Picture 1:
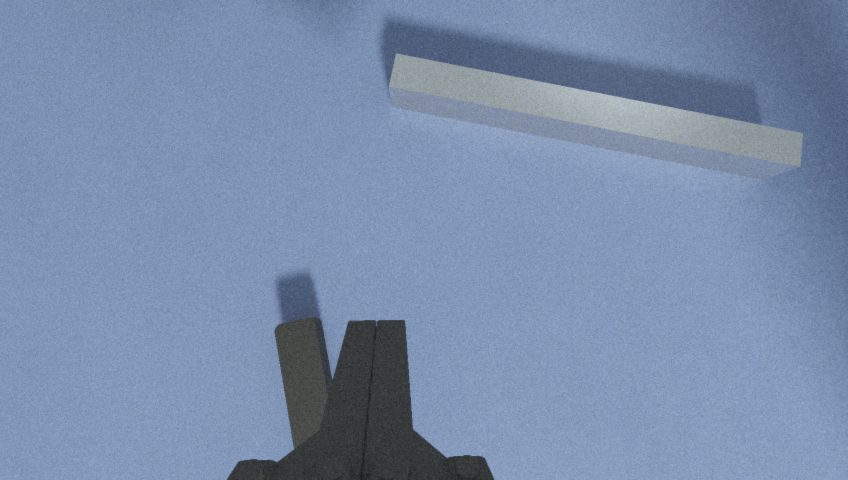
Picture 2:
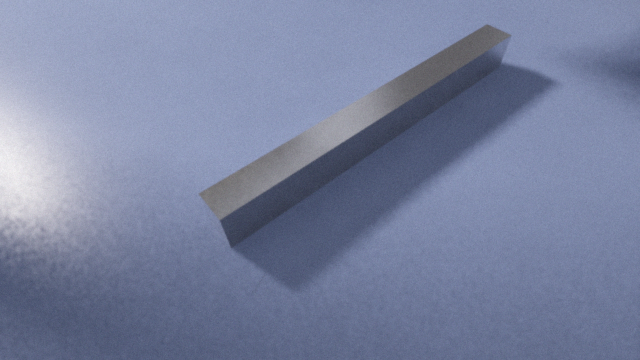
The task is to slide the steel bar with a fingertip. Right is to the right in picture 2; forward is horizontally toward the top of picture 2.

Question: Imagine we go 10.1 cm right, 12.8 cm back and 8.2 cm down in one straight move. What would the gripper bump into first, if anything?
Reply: Nothing
